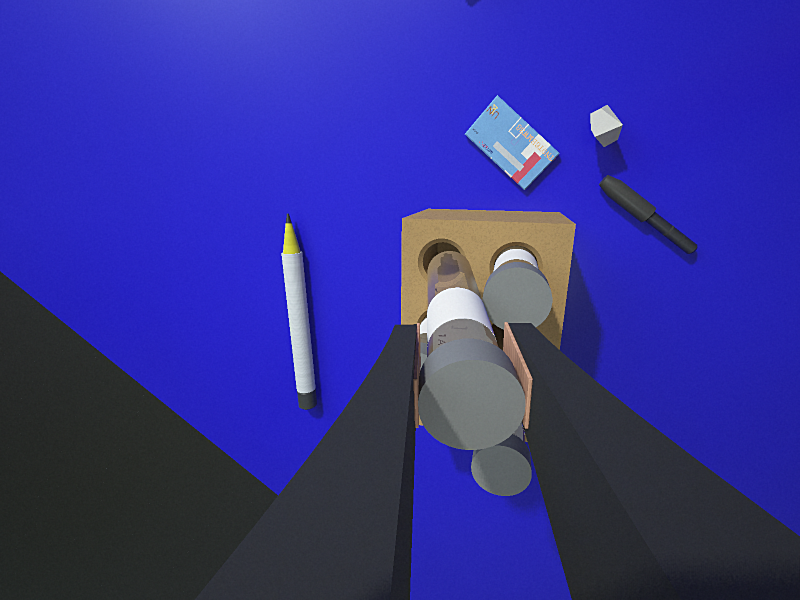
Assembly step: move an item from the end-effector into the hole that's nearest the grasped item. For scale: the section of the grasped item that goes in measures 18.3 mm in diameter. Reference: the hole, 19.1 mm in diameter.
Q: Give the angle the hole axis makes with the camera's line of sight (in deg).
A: 14°
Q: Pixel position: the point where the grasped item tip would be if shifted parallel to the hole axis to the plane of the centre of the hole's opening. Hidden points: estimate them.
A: [454, 263]
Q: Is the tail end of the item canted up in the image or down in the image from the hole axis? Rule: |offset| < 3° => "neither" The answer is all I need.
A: Down
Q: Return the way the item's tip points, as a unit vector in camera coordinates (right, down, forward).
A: [0.06, -0.35, 0.93]
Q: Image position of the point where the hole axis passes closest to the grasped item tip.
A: [435, 271]
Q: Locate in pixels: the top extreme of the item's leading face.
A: [449, 252]
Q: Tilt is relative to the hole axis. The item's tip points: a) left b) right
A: a
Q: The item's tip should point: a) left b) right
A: b
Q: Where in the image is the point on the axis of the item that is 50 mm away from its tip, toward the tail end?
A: [456, 318]
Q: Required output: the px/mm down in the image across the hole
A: 2.1
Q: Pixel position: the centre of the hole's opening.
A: [441, 263]
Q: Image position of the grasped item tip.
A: [449, 271]
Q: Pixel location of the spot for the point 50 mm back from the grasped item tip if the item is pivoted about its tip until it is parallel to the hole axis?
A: [426, 305]
